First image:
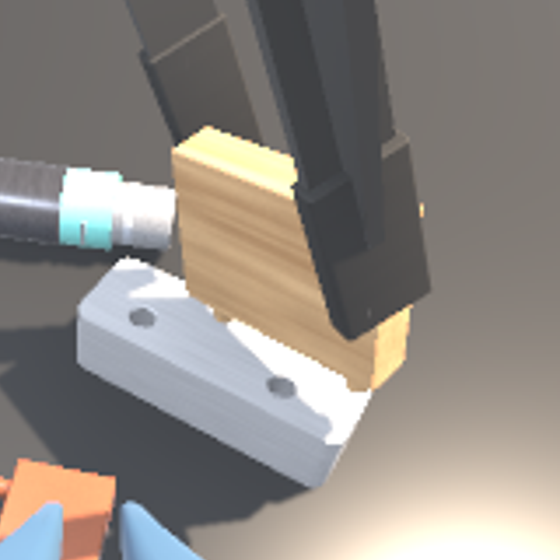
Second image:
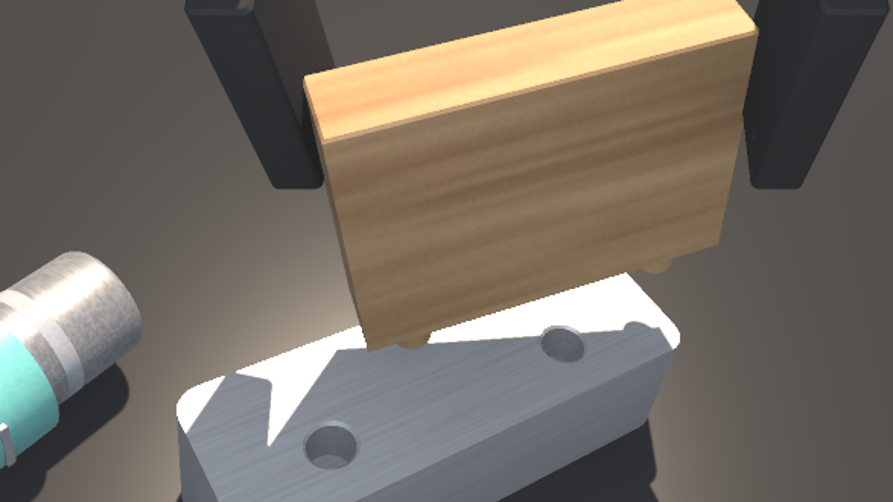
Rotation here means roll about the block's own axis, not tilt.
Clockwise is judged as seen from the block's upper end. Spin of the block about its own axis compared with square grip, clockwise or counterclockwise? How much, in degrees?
counterclockwise, 21°

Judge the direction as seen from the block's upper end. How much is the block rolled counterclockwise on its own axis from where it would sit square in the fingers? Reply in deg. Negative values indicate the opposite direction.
21

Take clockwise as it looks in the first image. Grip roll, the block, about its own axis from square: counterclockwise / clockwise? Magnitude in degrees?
counterclockwise, 21°
